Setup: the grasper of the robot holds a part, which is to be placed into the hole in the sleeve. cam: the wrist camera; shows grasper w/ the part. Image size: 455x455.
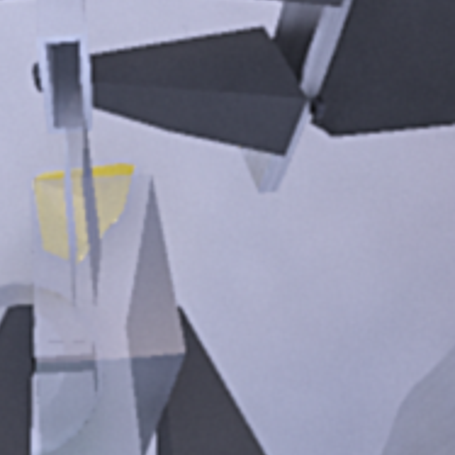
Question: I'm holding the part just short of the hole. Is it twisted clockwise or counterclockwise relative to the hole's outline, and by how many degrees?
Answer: Clockwise, 5 degrees.
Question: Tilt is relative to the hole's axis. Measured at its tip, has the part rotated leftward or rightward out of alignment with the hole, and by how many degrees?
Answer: Leftward, 2°
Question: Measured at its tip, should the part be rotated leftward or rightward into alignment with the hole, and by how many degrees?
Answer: Rightward, 2°
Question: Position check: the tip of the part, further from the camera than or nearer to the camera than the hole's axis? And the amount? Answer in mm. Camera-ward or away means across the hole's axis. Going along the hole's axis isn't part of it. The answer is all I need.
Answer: further, 7.1 mm
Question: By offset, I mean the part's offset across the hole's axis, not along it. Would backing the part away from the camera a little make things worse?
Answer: Yes
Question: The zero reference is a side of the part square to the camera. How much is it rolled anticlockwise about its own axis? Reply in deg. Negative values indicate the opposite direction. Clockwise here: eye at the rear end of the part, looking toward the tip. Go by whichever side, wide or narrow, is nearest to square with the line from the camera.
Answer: -5
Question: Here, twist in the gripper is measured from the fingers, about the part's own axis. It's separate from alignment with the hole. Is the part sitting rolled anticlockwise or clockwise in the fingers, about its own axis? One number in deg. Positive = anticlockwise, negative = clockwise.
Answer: 0
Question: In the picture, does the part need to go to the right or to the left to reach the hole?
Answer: It needs to go to the left.
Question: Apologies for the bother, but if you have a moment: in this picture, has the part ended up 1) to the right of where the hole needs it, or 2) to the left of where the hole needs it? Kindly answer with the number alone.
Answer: 1
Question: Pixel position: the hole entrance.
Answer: (66, 87)
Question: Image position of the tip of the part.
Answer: (74, 152)
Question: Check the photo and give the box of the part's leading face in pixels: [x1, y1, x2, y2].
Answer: [64, 117, 84, 184]
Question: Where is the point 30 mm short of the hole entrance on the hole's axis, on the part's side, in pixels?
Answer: (73, 230)
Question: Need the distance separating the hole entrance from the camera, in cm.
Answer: 11.5 cm
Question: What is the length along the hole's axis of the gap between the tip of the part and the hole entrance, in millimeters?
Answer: 8.7 mm
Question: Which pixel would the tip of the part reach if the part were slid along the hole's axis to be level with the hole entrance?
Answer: (71, 116)
